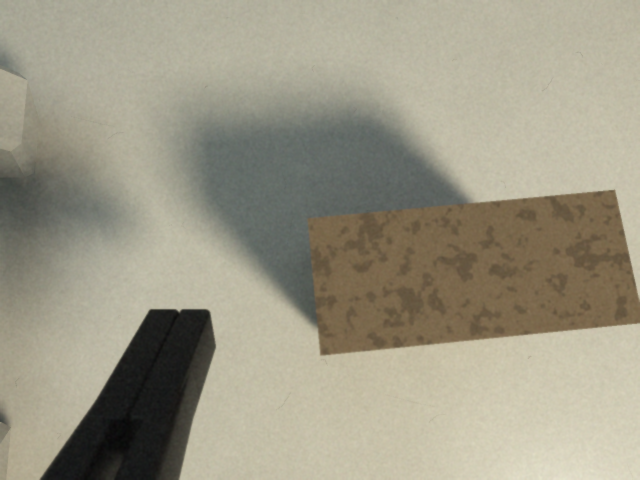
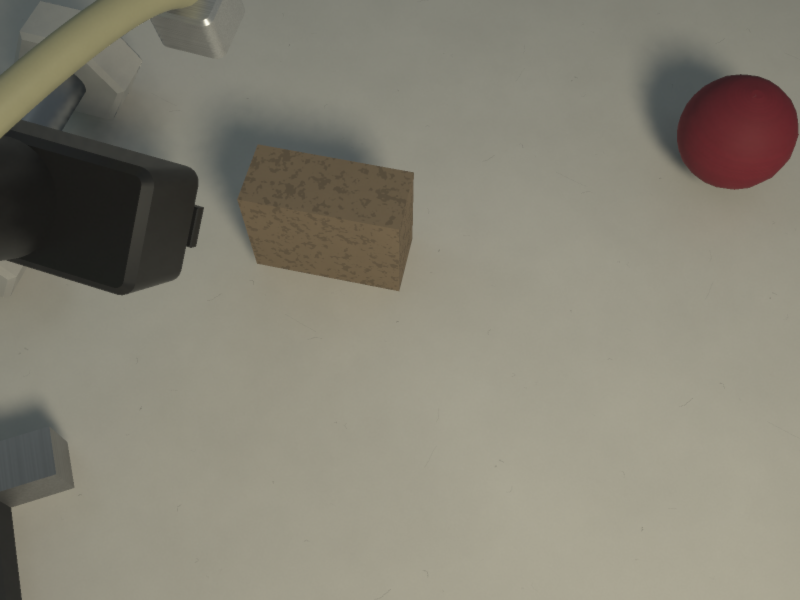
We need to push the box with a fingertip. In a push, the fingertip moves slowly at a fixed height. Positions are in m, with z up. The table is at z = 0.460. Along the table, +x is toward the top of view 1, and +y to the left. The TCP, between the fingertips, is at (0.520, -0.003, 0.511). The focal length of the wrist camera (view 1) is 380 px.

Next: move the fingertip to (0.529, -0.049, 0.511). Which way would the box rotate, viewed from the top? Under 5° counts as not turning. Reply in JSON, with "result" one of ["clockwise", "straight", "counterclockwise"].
{"result": "straight"}

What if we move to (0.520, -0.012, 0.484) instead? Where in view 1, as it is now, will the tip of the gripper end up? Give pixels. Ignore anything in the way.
(236, 322)

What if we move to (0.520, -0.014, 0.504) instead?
(230, 326)

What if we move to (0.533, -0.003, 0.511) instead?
(186, 281)

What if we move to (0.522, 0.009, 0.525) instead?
(117, 325)

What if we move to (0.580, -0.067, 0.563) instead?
(468, 0)

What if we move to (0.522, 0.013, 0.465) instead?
(185, 314)

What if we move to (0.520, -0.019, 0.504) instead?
(244, 326)
